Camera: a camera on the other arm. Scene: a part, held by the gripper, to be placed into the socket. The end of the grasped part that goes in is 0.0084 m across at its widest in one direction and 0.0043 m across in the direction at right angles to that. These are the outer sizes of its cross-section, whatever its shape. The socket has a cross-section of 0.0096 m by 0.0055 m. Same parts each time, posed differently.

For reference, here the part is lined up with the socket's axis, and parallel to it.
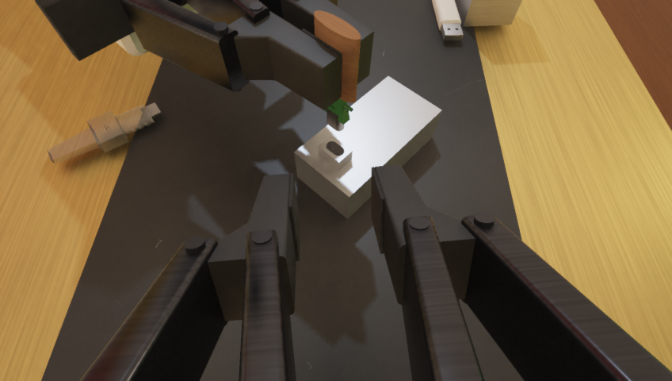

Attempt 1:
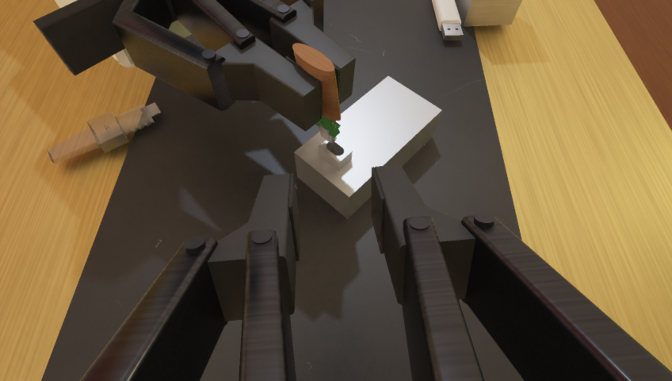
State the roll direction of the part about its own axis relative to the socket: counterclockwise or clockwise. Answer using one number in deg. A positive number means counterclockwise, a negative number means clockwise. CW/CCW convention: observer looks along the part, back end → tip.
0
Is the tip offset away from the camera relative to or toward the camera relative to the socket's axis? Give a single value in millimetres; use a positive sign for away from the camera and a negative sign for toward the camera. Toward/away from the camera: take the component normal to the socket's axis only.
+3.0
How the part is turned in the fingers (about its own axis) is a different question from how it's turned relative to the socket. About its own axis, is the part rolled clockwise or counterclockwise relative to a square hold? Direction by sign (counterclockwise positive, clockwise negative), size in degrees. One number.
0
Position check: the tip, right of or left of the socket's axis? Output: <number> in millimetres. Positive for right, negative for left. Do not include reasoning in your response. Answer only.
-3.0
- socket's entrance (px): (335, 148)
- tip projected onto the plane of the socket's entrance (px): (328, 143)

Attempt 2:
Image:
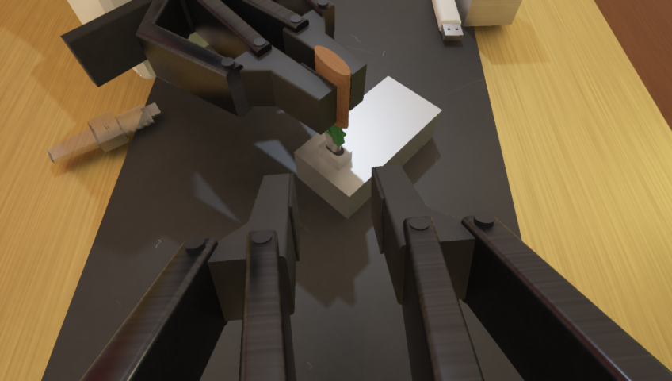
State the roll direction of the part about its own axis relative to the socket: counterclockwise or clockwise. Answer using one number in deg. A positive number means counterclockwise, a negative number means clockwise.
-9
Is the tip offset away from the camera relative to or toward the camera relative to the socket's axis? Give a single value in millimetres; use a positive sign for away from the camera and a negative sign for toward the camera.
+0.9
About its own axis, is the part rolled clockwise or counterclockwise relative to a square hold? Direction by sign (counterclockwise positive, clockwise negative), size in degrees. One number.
-9
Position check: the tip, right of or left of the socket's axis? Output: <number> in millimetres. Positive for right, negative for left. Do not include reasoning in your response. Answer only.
-1.0
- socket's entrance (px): (335, 148)
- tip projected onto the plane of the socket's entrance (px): (333, 146)

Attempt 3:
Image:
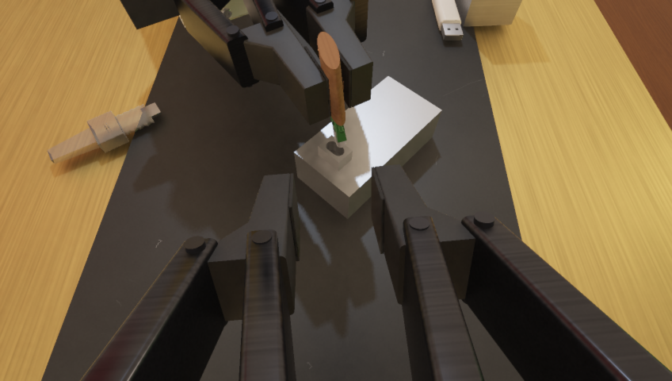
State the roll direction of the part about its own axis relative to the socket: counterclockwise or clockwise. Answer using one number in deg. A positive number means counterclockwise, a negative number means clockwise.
-33
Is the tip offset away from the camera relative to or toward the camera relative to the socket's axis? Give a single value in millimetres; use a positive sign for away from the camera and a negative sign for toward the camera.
-1.9
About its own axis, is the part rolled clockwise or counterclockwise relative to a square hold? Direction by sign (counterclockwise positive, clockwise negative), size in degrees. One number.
-13
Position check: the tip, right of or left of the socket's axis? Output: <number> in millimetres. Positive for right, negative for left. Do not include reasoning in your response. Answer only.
+2.1
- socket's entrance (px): (335, 148)
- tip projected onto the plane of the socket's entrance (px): (339, 152)
